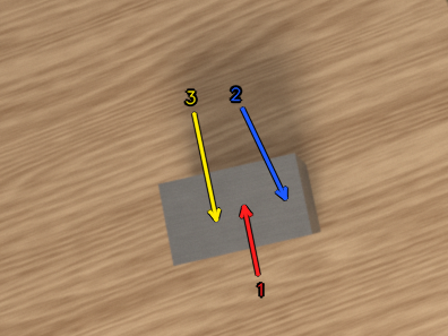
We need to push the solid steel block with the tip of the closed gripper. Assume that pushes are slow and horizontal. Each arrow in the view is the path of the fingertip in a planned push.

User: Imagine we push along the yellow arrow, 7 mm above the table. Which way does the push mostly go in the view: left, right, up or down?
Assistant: down

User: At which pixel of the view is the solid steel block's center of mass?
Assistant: [246, 210]

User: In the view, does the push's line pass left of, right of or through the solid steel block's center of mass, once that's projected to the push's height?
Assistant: Left of it

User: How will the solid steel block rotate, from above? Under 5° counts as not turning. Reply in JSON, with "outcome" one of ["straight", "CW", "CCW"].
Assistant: {"outcome": "CCW"}
